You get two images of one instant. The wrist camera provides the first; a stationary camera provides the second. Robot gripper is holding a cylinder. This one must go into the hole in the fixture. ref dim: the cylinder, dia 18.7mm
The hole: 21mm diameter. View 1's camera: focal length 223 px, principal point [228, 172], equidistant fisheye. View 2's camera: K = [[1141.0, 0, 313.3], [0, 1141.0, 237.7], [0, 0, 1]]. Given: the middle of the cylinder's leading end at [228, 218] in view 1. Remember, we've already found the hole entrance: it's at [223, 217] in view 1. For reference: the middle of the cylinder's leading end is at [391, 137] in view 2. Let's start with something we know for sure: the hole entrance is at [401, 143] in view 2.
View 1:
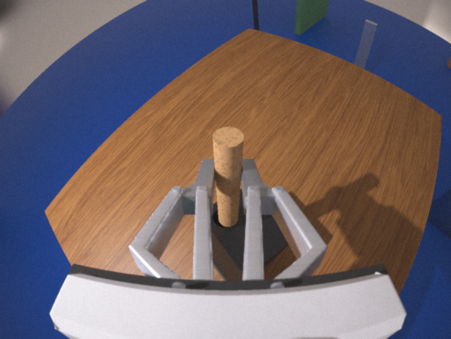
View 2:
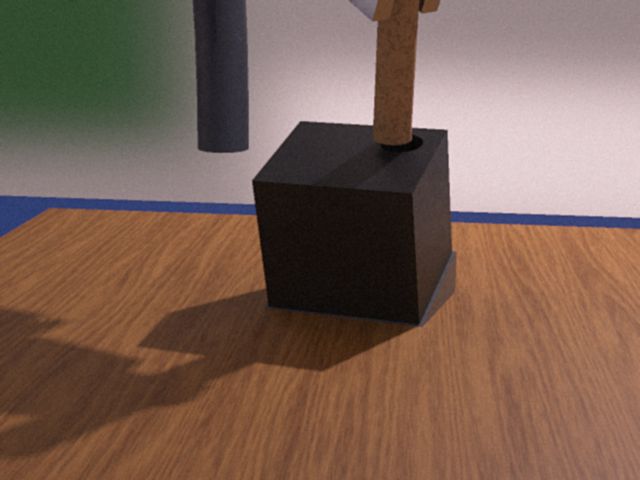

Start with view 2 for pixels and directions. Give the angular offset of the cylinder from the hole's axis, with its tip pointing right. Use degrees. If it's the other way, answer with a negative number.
-6
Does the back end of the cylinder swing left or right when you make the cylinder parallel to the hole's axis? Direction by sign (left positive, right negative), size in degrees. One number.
6
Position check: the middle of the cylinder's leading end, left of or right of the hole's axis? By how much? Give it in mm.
Left, 5 mm
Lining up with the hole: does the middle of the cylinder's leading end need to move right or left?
Right
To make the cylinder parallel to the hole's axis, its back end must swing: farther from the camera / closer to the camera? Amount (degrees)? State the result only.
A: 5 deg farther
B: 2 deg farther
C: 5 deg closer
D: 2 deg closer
C
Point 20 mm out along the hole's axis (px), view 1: [226, 207]
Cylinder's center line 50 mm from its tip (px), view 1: [228, 188]
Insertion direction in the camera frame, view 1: [-0.13, 0.63, 0.76]
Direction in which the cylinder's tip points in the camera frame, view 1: [0.00, 0.63, 0.77]
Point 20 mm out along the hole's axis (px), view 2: [399, 105]
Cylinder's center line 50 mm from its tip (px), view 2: [397, 36]
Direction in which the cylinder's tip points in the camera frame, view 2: [-0.02, 0.90, 0.43]
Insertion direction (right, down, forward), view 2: [0.09, 0.86, 0.50]
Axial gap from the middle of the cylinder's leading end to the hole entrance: 4 mm
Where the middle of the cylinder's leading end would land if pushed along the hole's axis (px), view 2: [392, 144]
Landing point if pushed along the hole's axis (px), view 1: [227, 219]
